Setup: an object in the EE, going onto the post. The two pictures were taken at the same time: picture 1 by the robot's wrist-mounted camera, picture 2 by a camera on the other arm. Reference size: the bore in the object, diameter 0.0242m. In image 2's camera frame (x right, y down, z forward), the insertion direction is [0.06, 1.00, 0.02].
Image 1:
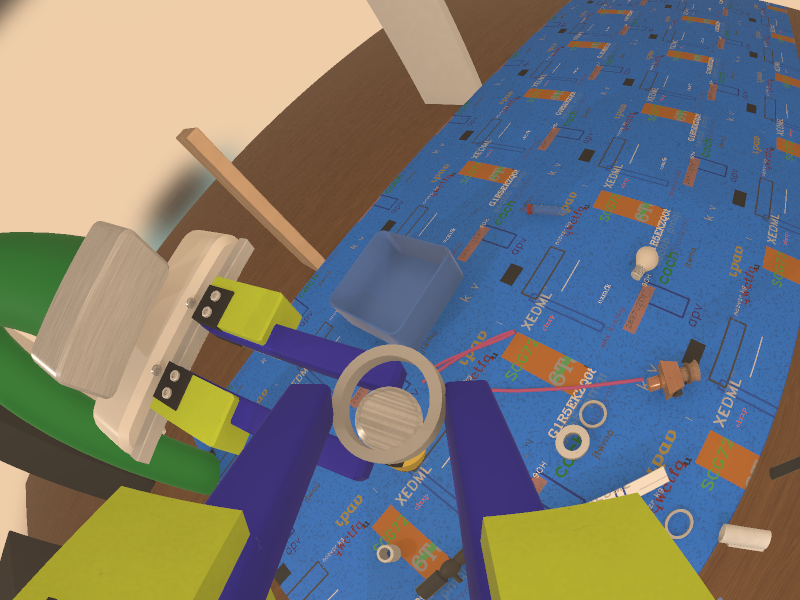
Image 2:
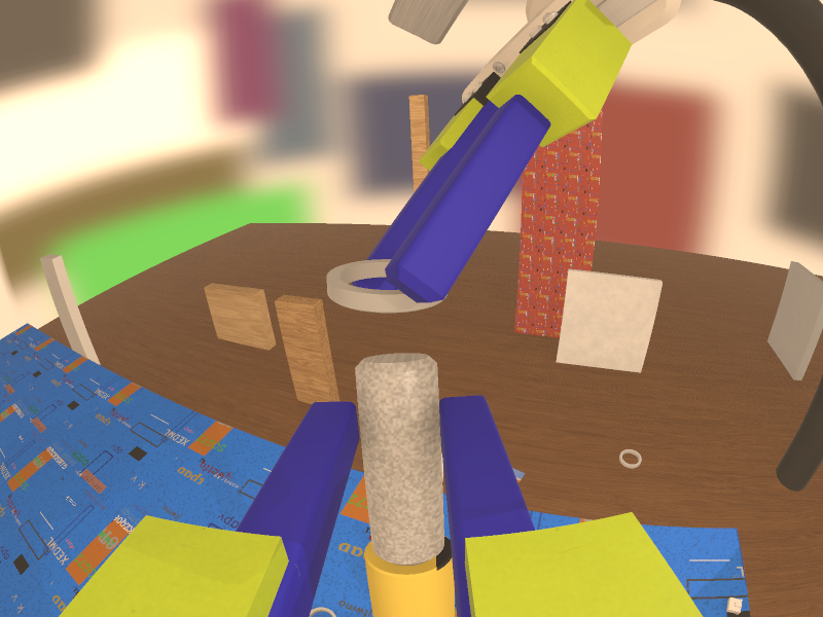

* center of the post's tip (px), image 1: (388, 418)
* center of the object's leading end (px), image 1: (390, 405)
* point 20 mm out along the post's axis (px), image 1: (381, 405)
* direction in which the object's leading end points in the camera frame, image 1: [0.40, 0.44, 0.81]
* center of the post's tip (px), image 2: (395, 357)
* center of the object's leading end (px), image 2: (387, 291)
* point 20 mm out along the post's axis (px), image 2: (391, 277)
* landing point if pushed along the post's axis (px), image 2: (391, 357)
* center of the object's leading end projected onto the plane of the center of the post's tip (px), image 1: (394, 416)
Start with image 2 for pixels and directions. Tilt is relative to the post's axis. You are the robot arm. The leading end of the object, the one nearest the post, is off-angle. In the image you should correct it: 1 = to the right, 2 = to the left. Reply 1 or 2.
1
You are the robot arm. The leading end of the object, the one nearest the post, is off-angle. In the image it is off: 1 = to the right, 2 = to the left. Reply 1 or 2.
2
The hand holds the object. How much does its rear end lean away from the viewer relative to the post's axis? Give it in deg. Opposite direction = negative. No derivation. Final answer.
-20
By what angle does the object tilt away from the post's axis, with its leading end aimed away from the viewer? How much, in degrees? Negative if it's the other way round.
20
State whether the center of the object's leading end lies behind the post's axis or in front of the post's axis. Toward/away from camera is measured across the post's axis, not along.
behind
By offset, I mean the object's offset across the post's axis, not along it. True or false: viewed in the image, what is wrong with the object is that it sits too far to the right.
False
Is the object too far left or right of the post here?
left
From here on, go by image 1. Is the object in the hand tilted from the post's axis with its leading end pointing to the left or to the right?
right
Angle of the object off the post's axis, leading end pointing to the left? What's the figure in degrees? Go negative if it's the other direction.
-21
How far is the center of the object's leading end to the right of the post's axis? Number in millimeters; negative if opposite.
1.9
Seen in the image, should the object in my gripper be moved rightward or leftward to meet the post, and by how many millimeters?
Leftward, 1.9 mm
